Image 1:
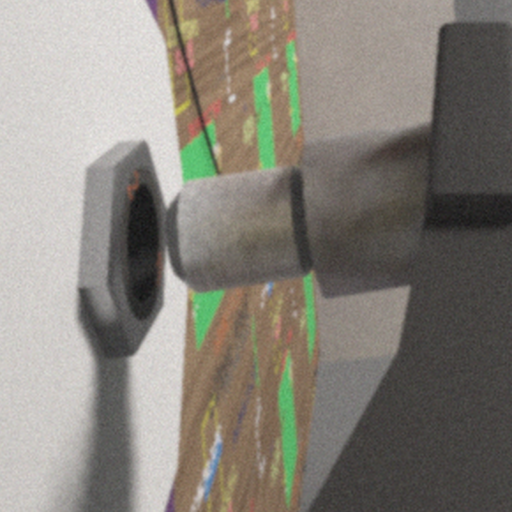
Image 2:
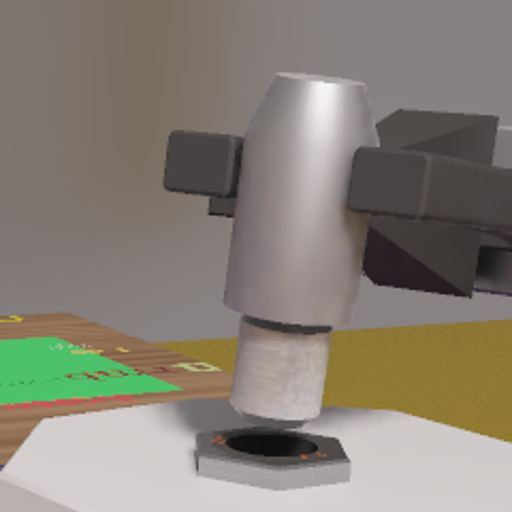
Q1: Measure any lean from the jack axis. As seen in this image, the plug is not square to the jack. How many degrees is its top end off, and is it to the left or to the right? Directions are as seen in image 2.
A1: 4 degrees, to the right
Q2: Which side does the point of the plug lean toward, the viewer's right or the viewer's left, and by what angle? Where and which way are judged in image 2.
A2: The viewer's left, 4°
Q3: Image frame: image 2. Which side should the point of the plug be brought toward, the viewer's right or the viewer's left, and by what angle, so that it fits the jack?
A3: The viewer's right, 4°
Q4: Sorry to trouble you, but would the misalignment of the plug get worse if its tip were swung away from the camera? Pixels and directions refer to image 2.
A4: Yes
